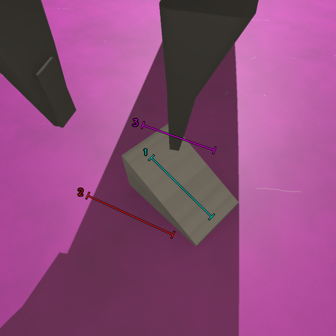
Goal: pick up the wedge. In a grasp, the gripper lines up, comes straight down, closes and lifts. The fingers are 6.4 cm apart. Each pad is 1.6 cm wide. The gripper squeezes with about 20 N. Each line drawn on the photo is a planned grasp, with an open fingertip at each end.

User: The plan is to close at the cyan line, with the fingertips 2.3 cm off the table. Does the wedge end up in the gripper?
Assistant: No
